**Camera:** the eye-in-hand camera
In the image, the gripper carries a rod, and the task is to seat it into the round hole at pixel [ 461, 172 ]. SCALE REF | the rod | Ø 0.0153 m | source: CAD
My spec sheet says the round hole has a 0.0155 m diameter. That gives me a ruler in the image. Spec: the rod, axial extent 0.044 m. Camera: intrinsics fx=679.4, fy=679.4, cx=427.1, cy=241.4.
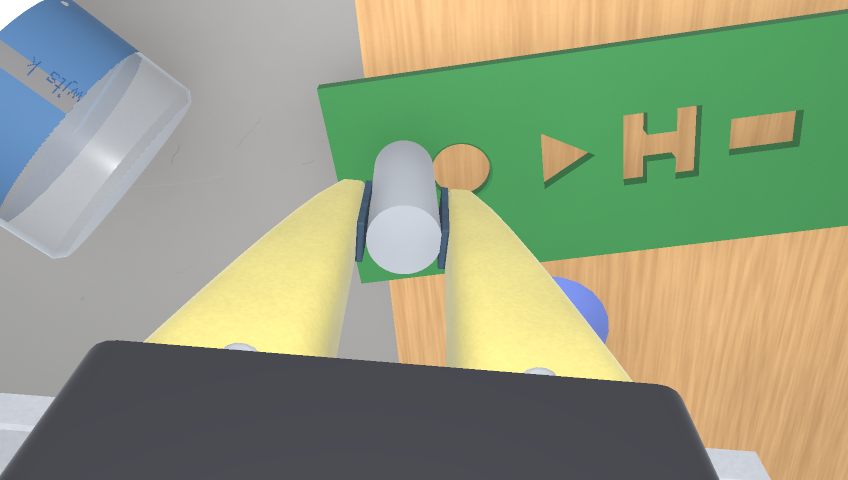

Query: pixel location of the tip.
(403, 168)
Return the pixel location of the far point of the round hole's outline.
(460, 199)
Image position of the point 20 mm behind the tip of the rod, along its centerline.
(403, 196)
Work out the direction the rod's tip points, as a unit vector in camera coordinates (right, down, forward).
[-0.03, -0.42, 0.91]
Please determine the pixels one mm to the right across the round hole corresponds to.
3.8
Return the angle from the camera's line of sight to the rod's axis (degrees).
19°
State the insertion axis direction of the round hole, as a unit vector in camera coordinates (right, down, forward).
[0.01, -0.49, 0.87]
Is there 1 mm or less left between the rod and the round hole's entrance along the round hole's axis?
yes
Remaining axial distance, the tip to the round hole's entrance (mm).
0.8 mm
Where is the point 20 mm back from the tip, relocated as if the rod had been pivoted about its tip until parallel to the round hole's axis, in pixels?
(400, 202)
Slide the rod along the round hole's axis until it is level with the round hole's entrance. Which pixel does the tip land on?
(404, 167)
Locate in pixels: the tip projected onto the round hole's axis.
(461, 173)
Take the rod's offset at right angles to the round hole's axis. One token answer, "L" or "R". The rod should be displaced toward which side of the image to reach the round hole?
R
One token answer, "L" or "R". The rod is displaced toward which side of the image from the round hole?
L
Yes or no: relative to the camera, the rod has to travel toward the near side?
No
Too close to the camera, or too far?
Too close.
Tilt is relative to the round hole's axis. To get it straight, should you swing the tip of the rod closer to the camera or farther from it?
closer
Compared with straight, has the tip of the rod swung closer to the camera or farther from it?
farther
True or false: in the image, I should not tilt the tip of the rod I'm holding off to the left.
True
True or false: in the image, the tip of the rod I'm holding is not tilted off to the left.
False
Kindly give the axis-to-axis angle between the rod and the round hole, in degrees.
5°
